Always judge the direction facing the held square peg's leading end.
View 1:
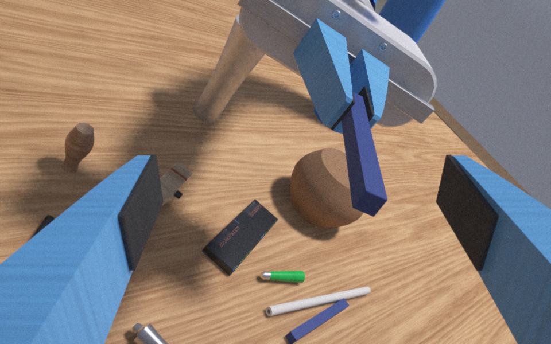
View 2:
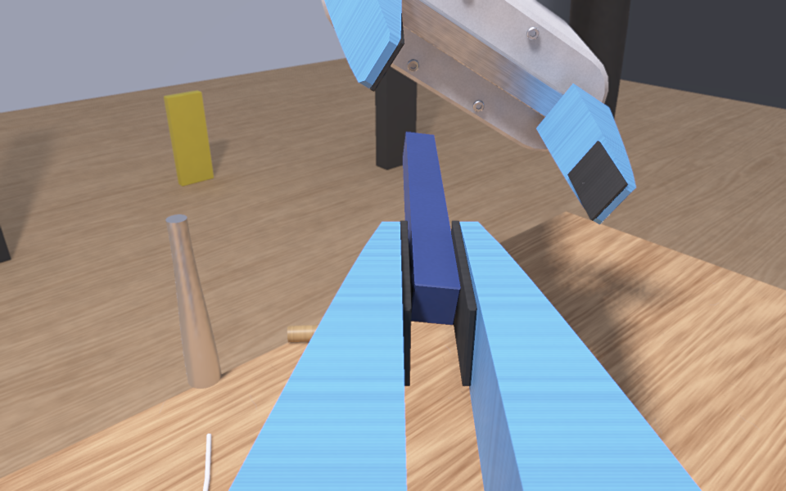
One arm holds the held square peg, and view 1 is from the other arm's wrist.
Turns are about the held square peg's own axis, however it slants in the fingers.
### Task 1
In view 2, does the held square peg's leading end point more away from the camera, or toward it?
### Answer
Away

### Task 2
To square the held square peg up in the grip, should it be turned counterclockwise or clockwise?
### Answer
Clockwise

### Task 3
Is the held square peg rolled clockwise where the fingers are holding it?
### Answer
No
